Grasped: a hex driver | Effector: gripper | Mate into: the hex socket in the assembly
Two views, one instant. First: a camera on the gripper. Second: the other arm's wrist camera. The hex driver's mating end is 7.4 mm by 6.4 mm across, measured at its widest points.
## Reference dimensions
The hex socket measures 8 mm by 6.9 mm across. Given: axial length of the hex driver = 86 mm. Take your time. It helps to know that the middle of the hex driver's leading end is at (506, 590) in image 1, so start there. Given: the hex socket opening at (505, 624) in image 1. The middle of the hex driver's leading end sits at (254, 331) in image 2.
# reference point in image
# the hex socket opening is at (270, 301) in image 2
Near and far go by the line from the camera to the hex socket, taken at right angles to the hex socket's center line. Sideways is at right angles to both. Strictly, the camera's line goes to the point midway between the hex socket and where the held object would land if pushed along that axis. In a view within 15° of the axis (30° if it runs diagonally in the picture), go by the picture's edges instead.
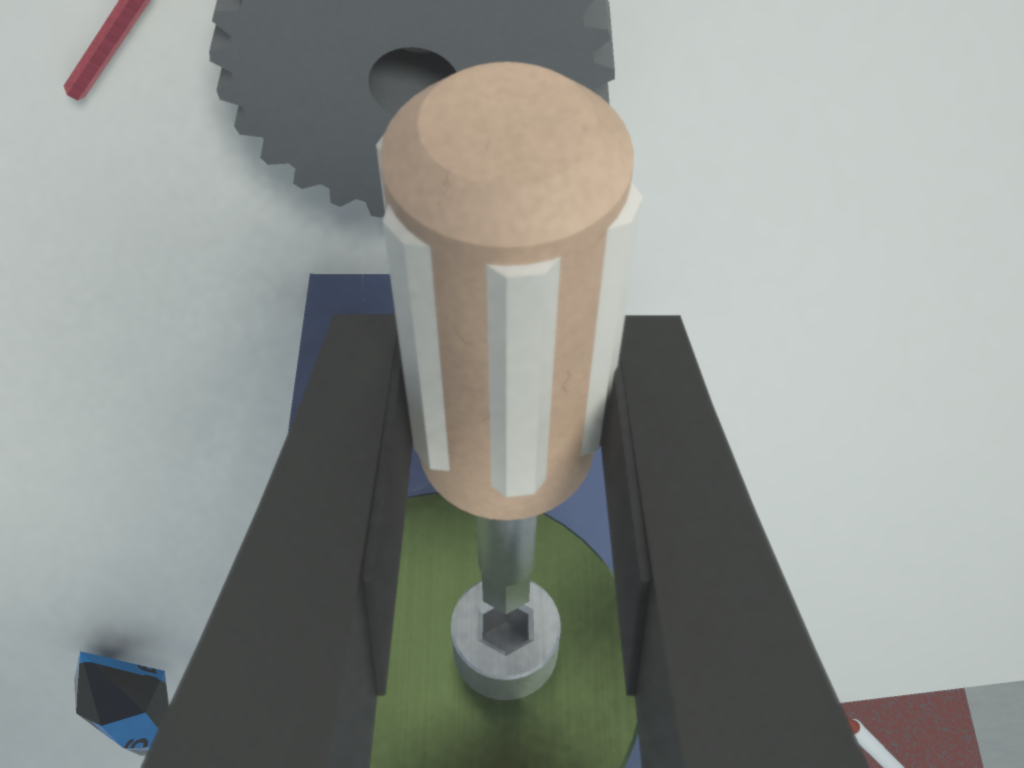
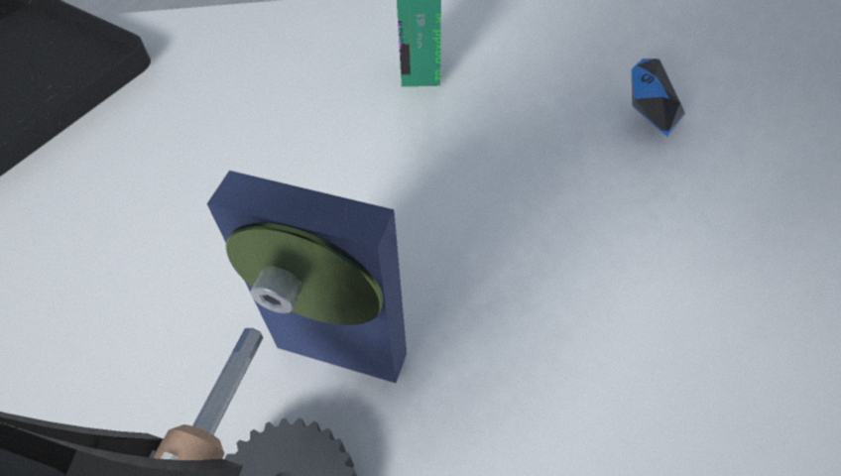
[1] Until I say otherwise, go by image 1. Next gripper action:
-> It's lined up and straight, so push it straight in.
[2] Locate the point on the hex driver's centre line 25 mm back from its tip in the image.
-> (506, 507)
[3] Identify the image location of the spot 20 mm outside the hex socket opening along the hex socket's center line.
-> (506, 569)
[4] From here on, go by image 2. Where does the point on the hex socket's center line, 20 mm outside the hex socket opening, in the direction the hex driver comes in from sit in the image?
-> (245, 349)
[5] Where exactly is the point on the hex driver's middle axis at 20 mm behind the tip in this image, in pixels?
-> (227, 383)
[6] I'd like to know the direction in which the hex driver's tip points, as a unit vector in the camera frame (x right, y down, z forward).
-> [0.30, -0.78, 0.55]
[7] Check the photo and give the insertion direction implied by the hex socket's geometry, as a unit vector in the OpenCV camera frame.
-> [0.30, -0.78, 0.55]
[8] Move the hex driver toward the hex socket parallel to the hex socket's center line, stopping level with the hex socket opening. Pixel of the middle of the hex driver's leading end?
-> (270, 301)
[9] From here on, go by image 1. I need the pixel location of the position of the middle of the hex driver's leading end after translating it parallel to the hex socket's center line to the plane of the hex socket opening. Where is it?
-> (505, 624)
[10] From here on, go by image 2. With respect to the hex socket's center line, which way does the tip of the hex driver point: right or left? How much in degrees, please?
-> 0°
